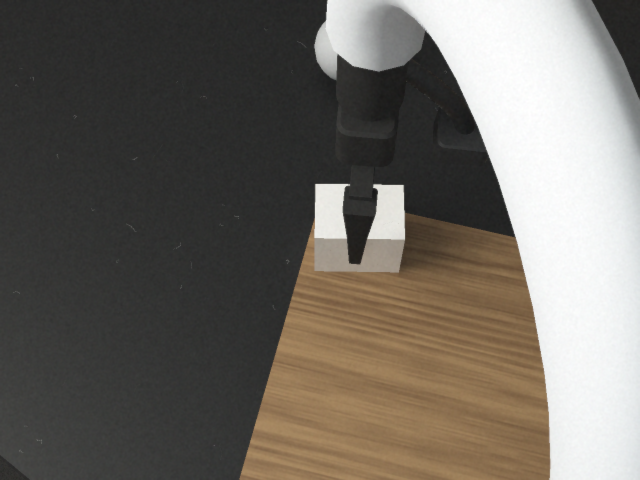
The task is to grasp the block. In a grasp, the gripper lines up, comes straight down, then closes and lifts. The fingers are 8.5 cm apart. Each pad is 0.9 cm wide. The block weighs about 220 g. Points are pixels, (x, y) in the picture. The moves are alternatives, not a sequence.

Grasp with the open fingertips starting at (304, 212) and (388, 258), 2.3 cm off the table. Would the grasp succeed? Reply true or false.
false

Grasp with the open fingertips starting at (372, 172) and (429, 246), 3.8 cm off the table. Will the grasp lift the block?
No

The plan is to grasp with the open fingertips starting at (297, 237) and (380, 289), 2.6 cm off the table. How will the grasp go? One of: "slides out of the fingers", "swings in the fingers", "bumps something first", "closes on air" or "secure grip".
slides out of the fingers

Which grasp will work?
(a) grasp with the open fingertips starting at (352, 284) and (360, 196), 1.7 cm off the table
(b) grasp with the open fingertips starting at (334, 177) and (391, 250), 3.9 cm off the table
(a)

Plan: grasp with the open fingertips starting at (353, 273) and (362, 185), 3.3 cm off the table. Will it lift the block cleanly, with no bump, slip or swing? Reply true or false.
true

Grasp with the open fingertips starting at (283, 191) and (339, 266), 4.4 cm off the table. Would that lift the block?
No

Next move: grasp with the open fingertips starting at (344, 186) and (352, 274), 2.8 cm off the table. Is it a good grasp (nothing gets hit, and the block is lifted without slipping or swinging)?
Yes

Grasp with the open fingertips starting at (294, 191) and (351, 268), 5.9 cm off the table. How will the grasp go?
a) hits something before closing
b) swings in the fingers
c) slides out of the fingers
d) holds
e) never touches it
c
